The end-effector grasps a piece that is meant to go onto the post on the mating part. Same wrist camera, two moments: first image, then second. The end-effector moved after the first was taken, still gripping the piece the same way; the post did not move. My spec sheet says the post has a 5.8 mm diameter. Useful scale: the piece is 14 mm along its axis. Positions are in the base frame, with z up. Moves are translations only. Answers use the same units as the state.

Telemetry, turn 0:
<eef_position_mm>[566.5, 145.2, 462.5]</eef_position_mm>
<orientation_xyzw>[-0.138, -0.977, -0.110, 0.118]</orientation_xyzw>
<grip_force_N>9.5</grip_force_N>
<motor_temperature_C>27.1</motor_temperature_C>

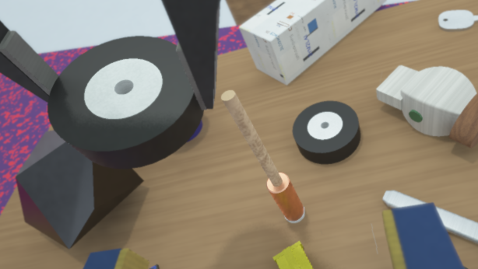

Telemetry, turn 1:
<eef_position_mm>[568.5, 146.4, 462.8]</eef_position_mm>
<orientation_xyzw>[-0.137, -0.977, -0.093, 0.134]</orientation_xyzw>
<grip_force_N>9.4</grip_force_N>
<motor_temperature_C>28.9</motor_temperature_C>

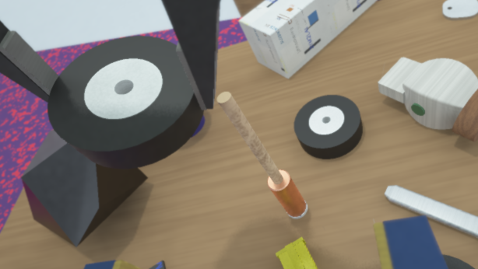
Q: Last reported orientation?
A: [-0.137, -0.977, -0.093, 0.134]
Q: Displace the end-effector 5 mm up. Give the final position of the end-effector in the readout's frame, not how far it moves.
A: [568.5, 146.4, 467.8]
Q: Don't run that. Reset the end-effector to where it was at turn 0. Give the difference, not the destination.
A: [-2.0, -1.2, -0.3]
